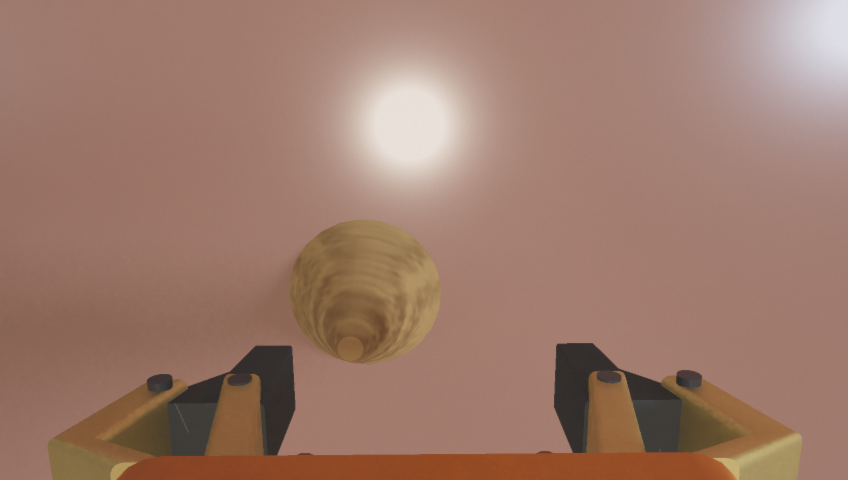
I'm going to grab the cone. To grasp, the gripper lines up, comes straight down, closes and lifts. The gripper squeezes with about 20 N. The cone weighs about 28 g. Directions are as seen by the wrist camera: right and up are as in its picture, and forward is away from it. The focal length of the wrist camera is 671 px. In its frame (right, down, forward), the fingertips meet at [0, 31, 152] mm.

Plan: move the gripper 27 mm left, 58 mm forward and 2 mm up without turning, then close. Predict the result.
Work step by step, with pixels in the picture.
Open fingertips: [245, 332] and [433, 330]
Their height above the table: 35 mm
Way in: clear.
The fingers overlap it by 16 mm from their tips.
Width at the pads: 21 mm
Once gripped, the pads press on it about 25° from head-on.
Weight: about 28 g
Center of mass: [361, 307], 1 mm horizontally from the middle of where it's gripped
The pads can hold that.
Answer: It's held firmly, and lifts cleanly.

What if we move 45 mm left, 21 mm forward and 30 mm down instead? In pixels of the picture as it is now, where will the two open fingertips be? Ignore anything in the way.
[137, 479] and [365, 477]

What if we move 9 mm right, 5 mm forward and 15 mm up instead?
[334, 308] and [587, 306]

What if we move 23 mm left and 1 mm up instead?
[191, 372] and [452, 370]

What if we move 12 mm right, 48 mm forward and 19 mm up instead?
[365, 281] and [563, 280]

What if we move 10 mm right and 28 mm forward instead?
[350, 357] and [571, 355]

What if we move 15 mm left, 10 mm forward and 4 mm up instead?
[241, 355] and [486, 353]
